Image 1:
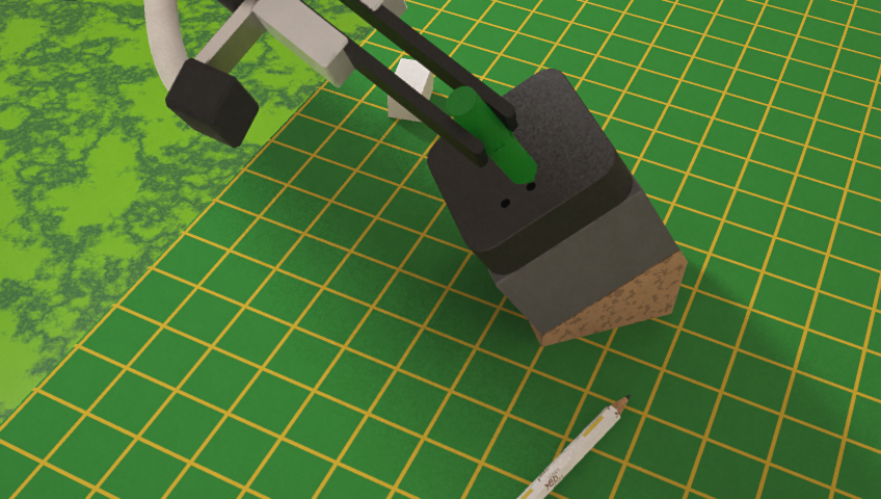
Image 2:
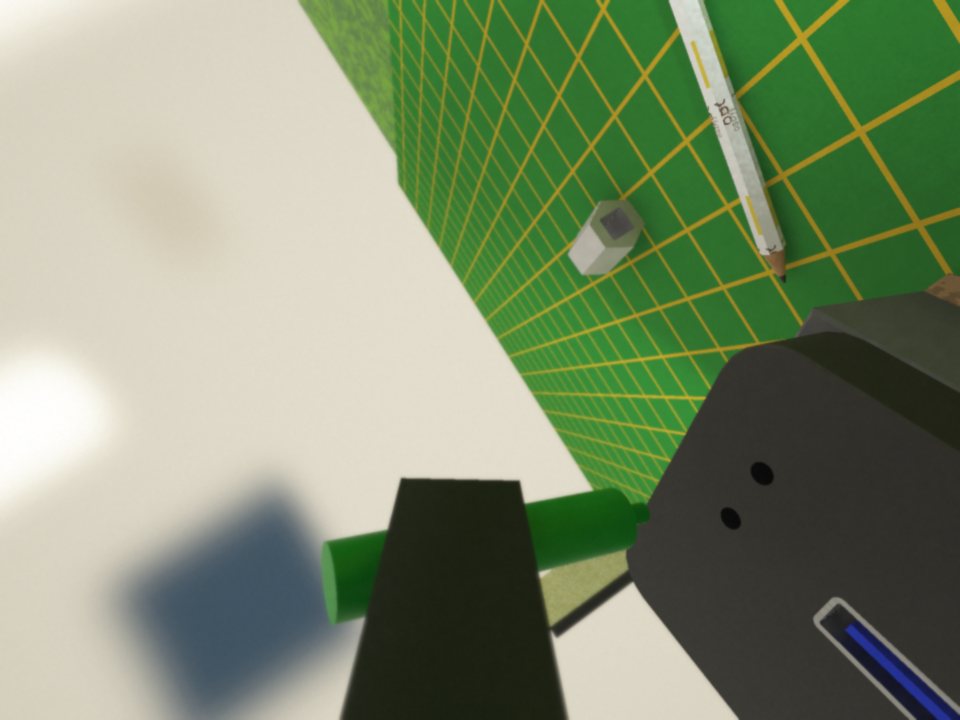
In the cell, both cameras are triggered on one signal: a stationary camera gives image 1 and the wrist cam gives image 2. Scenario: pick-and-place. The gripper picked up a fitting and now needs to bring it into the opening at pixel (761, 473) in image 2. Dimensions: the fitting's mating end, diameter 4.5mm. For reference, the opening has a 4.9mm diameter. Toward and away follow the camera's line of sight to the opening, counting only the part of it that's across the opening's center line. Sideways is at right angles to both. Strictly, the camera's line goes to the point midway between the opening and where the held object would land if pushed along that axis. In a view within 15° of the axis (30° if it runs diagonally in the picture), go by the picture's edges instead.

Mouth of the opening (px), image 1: (505,203)
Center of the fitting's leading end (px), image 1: (530,178)
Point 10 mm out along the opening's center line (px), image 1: (496,191)
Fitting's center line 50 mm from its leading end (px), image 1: (480,122)
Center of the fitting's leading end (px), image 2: (643,512)
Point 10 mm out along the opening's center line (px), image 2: (731,485)
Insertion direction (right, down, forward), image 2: [0.87, -0.13, 0.49]
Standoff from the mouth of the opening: 15.8 mm
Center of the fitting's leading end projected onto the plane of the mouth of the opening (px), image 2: (691,493)
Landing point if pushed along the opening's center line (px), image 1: (544,197)

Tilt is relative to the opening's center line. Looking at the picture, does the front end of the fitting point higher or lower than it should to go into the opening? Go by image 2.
lower

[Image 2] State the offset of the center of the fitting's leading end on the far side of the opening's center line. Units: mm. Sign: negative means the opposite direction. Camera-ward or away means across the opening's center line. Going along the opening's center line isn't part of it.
19.3

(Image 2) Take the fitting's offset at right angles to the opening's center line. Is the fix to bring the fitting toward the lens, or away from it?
Toward the lens, 19.3 mm.

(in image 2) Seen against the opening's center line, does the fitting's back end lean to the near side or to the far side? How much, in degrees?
Far side, 1 degree

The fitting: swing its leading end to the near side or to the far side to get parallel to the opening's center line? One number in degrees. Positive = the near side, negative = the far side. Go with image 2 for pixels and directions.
-1
